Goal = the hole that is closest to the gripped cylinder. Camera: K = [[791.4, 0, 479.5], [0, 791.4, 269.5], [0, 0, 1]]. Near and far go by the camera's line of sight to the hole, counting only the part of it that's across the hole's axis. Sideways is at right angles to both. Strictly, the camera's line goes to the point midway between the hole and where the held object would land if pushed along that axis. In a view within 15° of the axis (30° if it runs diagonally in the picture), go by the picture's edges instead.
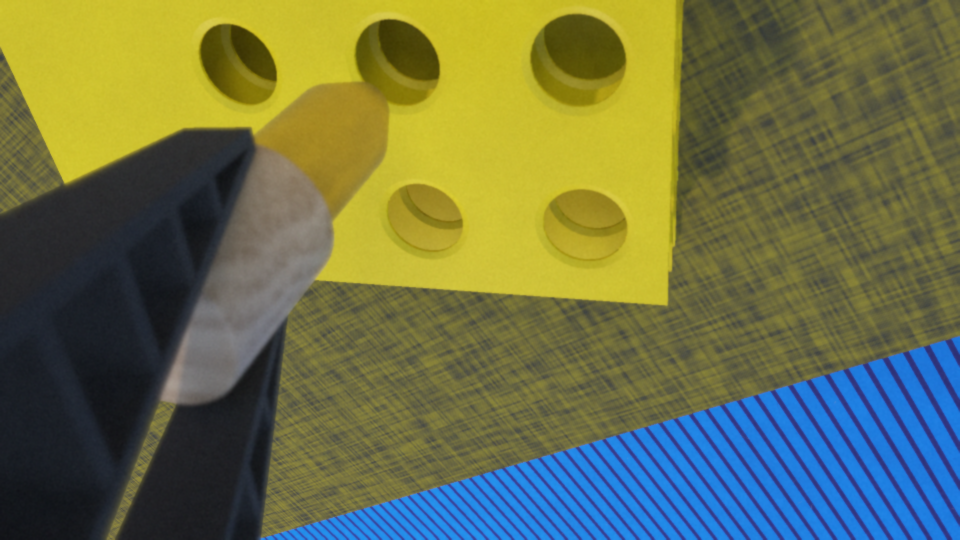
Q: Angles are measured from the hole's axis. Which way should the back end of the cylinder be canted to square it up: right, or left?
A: It should be canted right.
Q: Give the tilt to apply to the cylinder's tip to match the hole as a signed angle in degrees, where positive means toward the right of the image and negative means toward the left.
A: -1.5°
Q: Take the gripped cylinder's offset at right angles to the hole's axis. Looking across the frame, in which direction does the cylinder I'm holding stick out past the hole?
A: To the right.
